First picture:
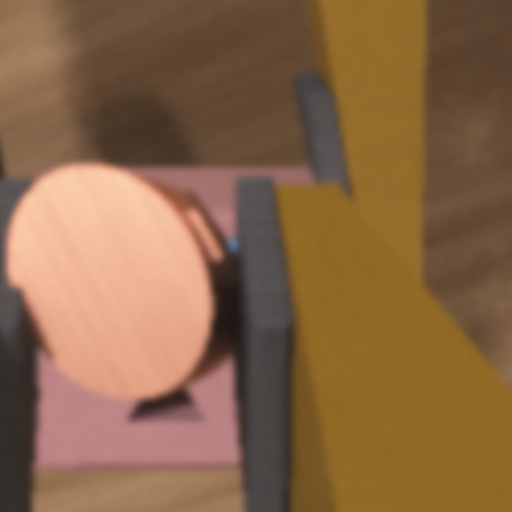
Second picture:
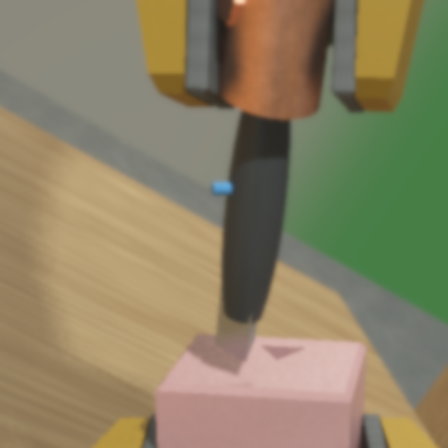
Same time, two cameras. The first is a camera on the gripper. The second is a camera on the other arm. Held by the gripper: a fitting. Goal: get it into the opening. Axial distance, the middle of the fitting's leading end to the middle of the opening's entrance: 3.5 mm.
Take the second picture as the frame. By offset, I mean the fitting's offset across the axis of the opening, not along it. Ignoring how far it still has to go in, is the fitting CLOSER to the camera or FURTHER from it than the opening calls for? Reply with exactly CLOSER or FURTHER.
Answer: CLOSER
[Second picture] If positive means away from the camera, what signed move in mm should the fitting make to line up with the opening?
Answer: +10 mm
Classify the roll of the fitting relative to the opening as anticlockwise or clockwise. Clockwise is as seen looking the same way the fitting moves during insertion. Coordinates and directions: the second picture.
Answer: Anticlockwise
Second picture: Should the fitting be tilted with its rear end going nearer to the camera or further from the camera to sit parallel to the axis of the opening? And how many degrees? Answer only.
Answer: Further, 13°
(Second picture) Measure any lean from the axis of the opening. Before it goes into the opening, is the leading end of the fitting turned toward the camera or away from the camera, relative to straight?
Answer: away
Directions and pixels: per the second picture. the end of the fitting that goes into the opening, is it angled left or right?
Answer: left
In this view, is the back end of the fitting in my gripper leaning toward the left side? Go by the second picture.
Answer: No
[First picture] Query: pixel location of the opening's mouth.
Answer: (166, 398)
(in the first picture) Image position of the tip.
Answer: (214, 280)
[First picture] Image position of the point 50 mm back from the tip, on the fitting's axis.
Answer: (114, 281)
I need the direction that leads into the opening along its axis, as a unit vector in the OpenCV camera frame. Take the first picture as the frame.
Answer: [0.00, -0.17, 0.99]
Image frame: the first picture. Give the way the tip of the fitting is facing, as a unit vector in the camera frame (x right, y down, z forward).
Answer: [0.15, 0.02, 0.99]
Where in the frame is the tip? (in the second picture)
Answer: (238, 350)
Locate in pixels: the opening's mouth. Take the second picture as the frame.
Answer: (281, 351)
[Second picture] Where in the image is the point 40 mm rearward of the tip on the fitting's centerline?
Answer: (275, 33)
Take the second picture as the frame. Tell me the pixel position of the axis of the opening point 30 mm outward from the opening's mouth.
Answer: (282, 126)
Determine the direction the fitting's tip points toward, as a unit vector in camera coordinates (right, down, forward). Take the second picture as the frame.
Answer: [-0.12, 0.81, 0.57]
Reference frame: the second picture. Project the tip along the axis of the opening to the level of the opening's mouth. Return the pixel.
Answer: (238, 375)
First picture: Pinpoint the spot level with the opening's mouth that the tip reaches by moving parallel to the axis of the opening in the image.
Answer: (213, 272)
